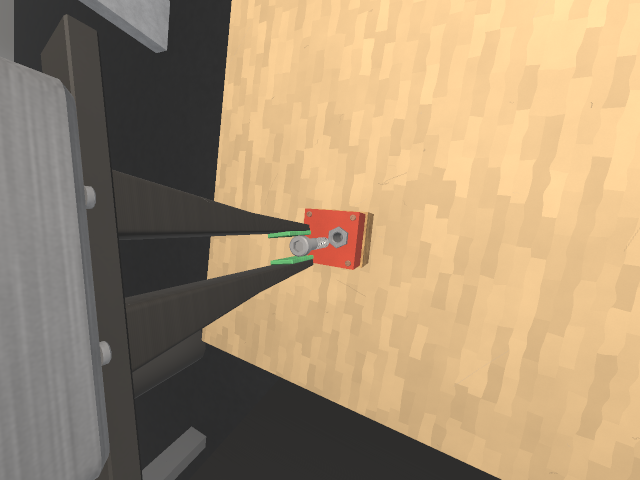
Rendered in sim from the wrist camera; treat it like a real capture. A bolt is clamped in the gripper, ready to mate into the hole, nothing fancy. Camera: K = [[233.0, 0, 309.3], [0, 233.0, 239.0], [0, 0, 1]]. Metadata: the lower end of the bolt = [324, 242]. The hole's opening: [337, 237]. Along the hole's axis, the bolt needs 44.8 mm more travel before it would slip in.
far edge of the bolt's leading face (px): [319, 242]
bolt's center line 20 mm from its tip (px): [313, 243]
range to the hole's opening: 21.9 cm
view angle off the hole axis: 17 deg
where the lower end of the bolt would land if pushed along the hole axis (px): [341, 239]
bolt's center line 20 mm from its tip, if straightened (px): [313, 243]
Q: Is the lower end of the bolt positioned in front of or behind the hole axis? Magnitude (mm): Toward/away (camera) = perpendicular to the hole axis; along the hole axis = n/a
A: 4 mm in front
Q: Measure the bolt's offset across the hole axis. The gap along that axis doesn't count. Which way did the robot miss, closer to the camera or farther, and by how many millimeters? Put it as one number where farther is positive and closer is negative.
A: -4 mm
